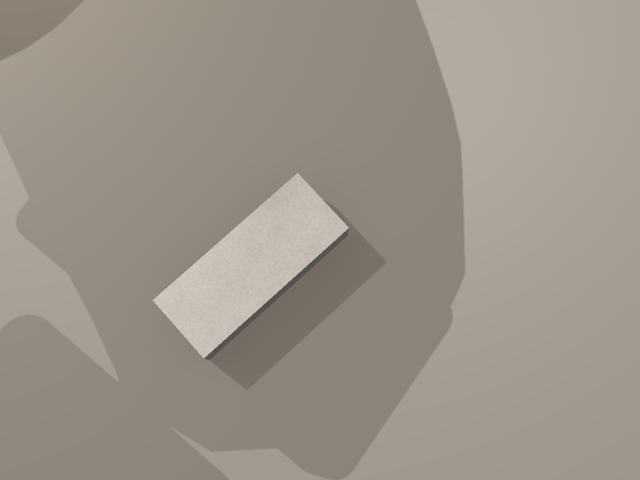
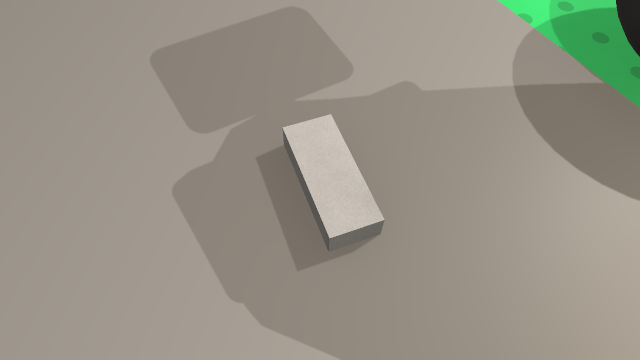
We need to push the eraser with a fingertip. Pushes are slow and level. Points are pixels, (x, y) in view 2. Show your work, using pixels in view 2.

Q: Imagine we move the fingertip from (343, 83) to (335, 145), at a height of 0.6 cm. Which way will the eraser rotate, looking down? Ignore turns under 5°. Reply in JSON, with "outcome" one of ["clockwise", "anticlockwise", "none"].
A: Center of mass: (329, 179)
Looking along the push, its line passes 0.1 cm left of the center of mass.
The fingertip meets that side 55° from head-on, so it slides along it, and the force ends up right of the center of mass.
That turns it counterclockwise.
Answer: {"outcome": "anticlockwise"}
